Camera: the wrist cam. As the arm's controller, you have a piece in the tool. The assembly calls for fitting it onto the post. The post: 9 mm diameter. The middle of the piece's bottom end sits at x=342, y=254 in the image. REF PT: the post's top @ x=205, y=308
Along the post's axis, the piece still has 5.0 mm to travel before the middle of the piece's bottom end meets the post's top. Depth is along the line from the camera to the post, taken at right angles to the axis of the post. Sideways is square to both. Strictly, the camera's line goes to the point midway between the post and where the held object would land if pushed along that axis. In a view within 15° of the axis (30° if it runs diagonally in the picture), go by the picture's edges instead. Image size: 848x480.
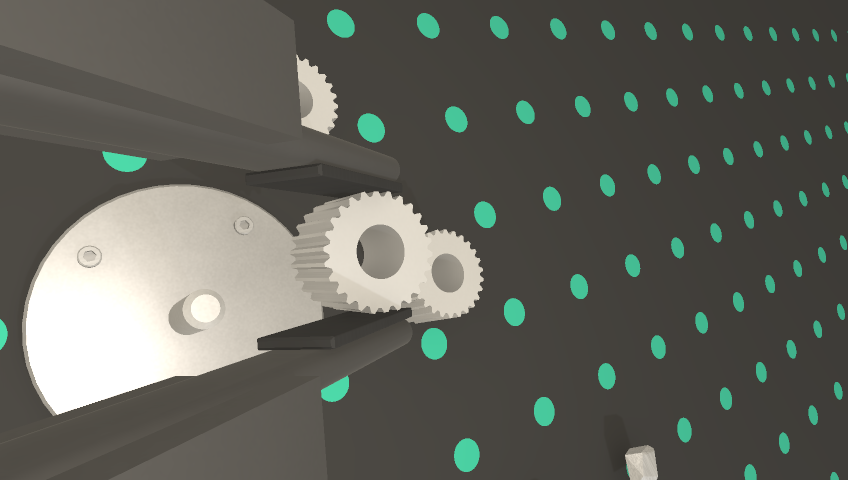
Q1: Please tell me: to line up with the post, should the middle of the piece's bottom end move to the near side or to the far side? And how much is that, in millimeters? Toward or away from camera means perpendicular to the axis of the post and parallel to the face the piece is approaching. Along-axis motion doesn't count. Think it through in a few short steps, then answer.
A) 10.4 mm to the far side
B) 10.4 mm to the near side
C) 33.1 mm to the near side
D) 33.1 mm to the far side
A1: Leading end at x=342, y=254, post at x=205, y=308
Gap along the axis ≈ 5.0 mm
Pushed straight on, it lands at x=334, y=258
Its miss has a component of 136.9 px to the far side
Scale that way ≈ 4.14 px/mm
Offset = 136.9 / 4.14 = 33.1 mm
Answer: C
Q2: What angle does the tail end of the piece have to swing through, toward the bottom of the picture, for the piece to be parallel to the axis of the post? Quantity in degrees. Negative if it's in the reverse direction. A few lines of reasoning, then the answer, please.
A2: Leading end at x=342, y=254
10 mm back along its center line: x=360, y=253
If it were straight, that would be at x=360, y=246
The difference has a component of 6.1 px toward the bottom of the picture
At about 4.33 px/mm, that's 6.1 / 4.33 = 1.4 mm
Its tail end leans asin(1.4 / 10) = 8° that way, so its leading end points toward the top of the picture
Answer: -8
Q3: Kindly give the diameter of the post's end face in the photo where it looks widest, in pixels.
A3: 29 px
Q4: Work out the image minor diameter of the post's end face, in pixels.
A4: 28 px
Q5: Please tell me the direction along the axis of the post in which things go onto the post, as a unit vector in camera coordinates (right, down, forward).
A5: [-0.54, 0.20, 0.82]
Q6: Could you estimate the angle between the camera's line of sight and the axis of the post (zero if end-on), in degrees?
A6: 13°
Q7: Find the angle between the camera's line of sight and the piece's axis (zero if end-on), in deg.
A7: 25°
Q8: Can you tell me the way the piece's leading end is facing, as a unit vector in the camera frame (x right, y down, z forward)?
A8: [-0.55, 0.05, 0.83]
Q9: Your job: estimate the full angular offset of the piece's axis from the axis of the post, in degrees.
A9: 9°
